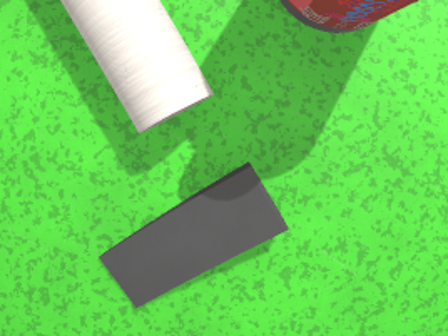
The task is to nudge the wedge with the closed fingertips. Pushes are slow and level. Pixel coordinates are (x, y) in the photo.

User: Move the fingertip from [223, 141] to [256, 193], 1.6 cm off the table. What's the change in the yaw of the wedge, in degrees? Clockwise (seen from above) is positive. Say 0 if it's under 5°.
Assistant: 17
